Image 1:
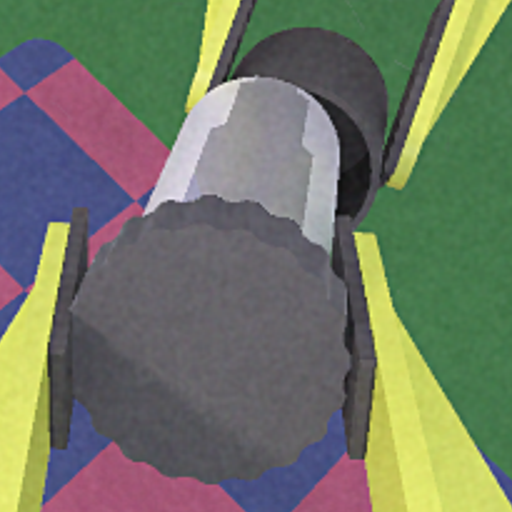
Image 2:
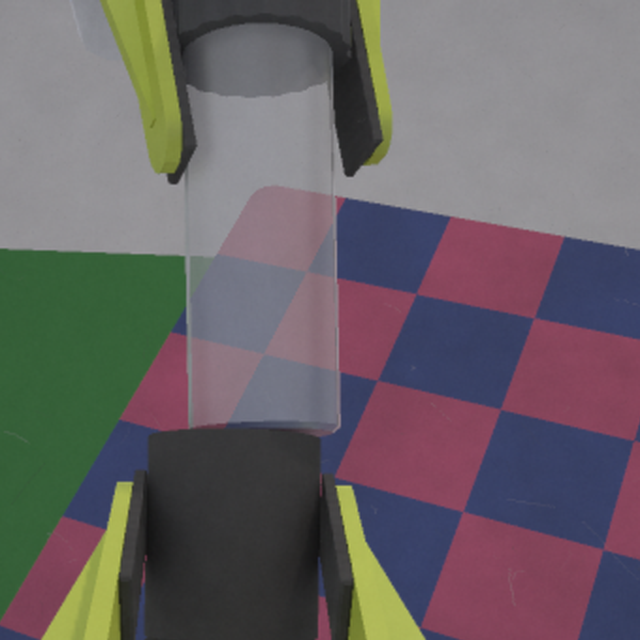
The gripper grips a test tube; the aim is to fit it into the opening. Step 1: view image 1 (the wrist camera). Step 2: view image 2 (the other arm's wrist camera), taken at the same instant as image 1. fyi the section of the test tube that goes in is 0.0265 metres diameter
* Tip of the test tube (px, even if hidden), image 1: x=258, y=153
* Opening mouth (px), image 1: x=286, y=170
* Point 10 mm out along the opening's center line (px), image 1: x=279, y=190
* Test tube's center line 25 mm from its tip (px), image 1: x=244, y=206
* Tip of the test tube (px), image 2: x=264, y=434
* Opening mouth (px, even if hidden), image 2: x=234, y=438
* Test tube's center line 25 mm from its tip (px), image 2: x=261, y=292
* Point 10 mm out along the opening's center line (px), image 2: x=235, y=382
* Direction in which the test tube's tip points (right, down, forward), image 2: [0.02, 1.00, -0.02]
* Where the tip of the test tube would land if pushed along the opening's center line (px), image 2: x=264, y=438
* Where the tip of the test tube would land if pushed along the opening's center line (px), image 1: x=259, y=152
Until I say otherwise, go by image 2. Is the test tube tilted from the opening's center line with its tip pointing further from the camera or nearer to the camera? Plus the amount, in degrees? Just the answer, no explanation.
Further, 1°
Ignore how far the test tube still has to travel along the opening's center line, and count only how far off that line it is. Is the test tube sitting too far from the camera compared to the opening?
No
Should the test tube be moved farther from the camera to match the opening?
Yes
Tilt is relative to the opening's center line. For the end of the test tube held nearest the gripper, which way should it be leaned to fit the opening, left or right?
right
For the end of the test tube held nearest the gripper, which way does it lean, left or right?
left
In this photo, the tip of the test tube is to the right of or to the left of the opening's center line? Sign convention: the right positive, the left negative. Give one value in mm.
5
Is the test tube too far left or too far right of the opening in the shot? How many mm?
Right, 5 mm
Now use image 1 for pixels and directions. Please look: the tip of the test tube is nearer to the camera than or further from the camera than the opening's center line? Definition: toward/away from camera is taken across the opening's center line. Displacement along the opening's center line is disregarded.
Nearer
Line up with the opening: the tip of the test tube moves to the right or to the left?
Right
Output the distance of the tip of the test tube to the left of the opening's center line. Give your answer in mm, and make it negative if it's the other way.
5
